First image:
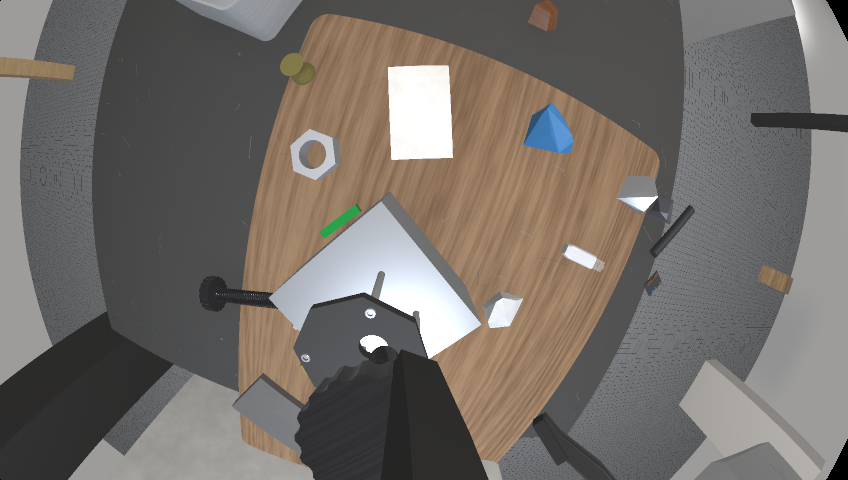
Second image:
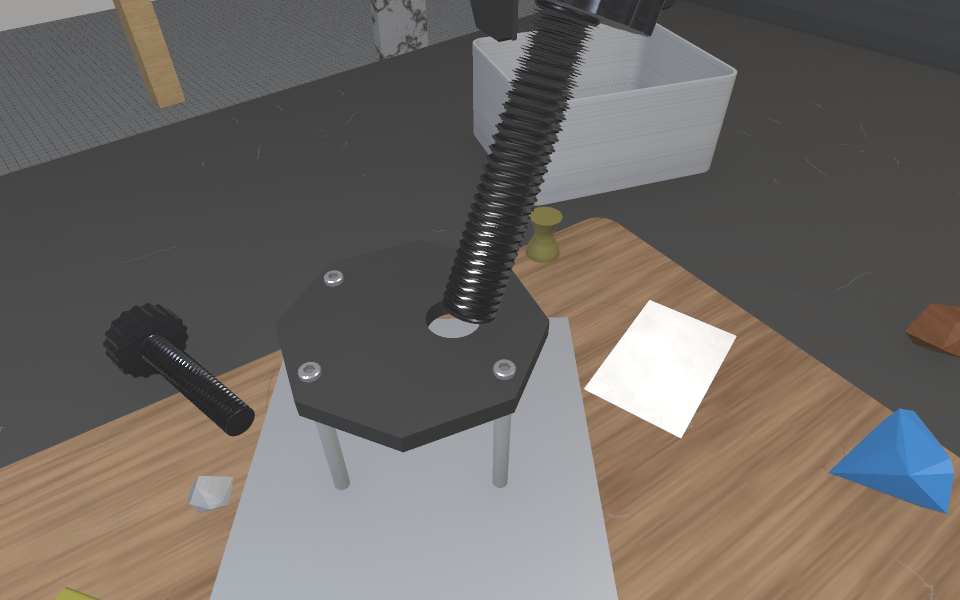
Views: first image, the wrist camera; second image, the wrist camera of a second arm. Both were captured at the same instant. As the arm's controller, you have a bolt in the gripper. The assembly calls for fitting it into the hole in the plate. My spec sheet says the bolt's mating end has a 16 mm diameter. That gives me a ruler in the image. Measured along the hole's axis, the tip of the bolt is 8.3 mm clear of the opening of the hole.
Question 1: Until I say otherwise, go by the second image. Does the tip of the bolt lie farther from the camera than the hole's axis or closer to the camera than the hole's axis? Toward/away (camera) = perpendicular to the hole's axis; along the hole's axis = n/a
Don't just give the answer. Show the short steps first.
The second image: tip at [468, 310], hole at [453, 317]
The first image: tip at [384, 359], hole at [373, 347]
Let g be the gap along the axis, d the offset away from the second image's camera, and s the offset to the right in the second image
s ≈ 4.2 mm
In the second image it looks 1.9 mm out along the axis: 0.72 g + 0.69 d - 0.01 s = 1.9
In the first image it looks 4.9 mm out along the axis: 0.59 g - 0.49 d - 0.65 s = 4.9
Solving: g = 8.2 mm, d = -5.7 mm
Answer: closer
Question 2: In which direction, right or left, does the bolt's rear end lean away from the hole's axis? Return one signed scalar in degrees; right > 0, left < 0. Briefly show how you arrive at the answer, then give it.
Tip at [468, 310]
50 mm back along its center line: [527, 133]
If it were straight, that would be at [464, 144]
The difference has a component of 66.3 px right
At about 4.33 px/mm, that's 66.3 / 4.33 = 15.3 mm
Its rear end leans asin(15.3 / 50) = 18° that way, so its tip points left
Answer: 18
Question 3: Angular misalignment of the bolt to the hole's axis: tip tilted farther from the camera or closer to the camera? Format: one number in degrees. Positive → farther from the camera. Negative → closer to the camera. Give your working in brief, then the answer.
If it were straight, the bolt would be seen about 47° from end-on
It's seen about 64° from end-on
Its rear end leans 64 - 47 = 17° farther from the camera, so its tip points closer to the camera
Answer: -17
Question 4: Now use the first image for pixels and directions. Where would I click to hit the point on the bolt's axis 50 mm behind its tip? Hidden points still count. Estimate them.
[380, 391]
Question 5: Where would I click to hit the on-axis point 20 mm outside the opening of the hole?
[368, 370]
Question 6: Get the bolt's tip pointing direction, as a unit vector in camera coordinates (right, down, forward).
[-0.07, 0.16, 0.99]
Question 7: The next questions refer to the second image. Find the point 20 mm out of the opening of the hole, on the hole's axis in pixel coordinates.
[451, 264]
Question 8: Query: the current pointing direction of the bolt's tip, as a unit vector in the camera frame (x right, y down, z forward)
[-0.29, 0.86, 0.42]
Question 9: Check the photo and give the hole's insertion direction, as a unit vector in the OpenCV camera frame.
[0.00, 0.74, 0.67]
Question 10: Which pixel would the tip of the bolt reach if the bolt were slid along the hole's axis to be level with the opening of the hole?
[468, 331]
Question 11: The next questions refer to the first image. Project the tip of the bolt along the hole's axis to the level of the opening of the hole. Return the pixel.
[385, 350]
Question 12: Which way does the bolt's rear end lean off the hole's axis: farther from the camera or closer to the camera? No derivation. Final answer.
closer
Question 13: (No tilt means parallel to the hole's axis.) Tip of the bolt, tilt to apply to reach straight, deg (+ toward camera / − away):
24°
